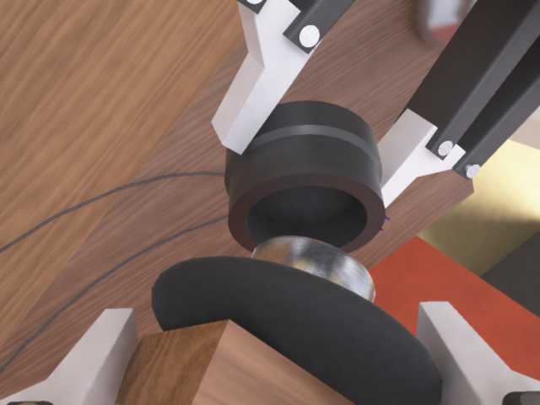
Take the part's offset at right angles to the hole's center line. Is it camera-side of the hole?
Yes.
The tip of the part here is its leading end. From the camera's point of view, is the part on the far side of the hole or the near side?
The near side
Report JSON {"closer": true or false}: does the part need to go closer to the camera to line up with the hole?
{"closer": false}
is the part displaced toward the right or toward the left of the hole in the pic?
toward the right
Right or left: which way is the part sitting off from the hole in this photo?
right
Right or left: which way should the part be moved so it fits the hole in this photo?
left
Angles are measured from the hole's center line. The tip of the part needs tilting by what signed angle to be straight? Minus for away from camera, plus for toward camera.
+3°
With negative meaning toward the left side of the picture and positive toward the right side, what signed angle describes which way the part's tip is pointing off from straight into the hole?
+21°
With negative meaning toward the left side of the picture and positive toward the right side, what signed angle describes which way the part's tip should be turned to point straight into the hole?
-21°
